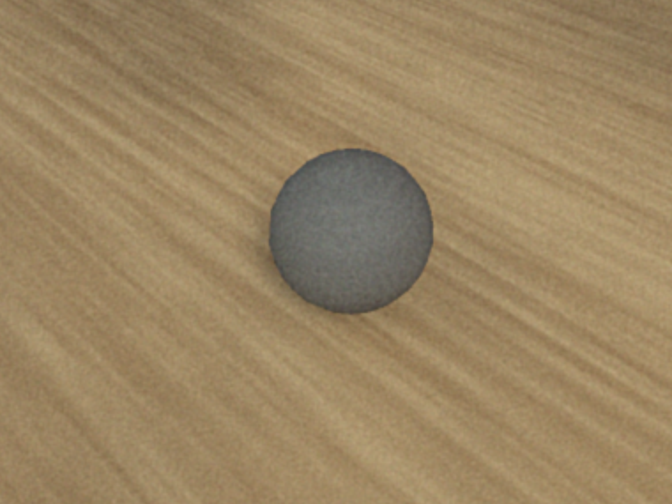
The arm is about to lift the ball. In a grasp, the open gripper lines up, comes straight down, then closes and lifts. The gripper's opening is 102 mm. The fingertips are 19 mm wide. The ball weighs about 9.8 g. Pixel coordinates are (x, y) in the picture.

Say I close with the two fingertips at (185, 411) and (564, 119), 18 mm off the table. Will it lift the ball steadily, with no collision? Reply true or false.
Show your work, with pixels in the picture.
Way in: clear.
The fingers overlap it by 14 mm from their tips.
Width at the pads: 30 mm
Once gripped, the pads press on it about 15° from head-on.
Weight: about 9.8 g
Center of mass: (351, 230), 9 mm horizontally from the middle of where it's gripped
The pads can hold that.
Answer: true
